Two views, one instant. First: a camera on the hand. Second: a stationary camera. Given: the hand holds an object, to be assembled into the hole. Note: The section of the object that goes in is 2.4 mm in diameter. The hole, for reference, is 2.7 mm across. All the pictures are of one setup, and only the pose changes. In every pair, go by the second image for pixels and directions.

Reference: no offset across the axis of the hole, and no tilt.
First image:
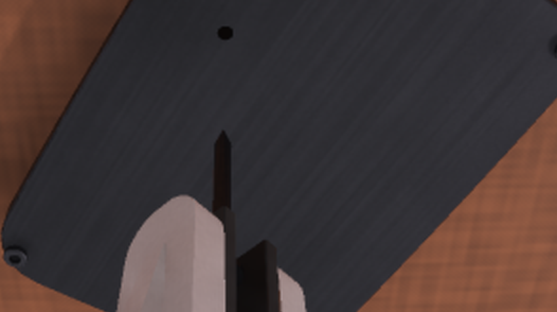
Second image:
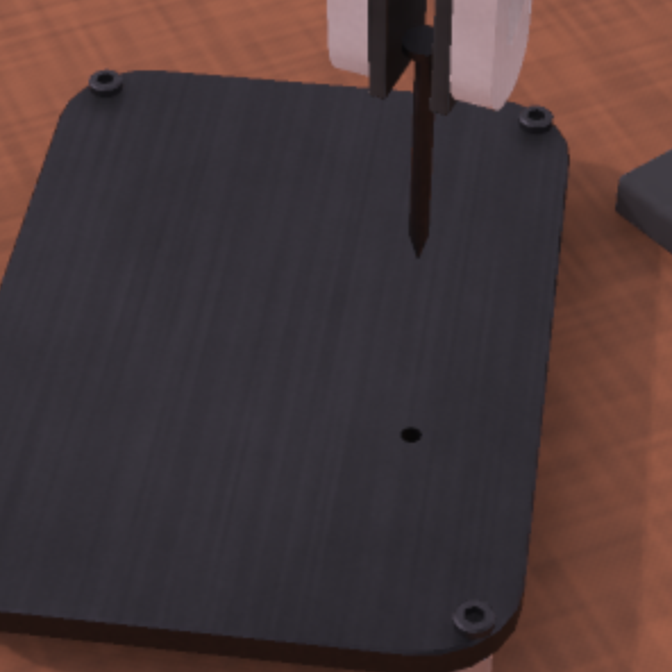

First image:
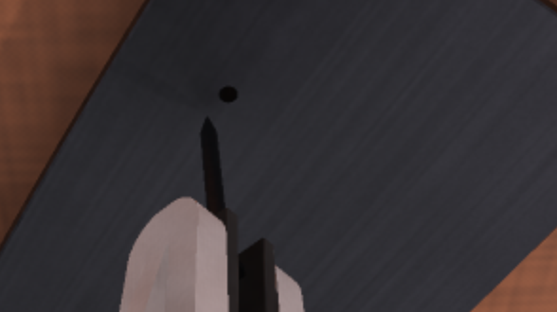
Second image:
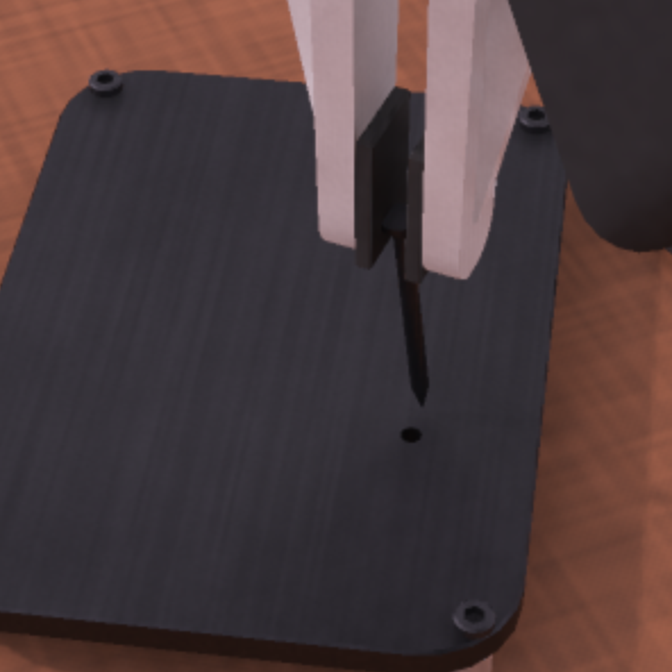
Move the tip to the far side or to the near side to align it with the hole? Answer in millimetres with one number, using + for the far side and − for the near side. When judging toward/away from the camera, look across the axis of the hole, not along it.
-4
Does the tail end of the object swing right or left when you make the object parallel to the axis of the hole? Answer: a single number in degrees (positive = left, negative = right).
-6.7
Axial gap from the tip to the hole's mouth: 1 mm
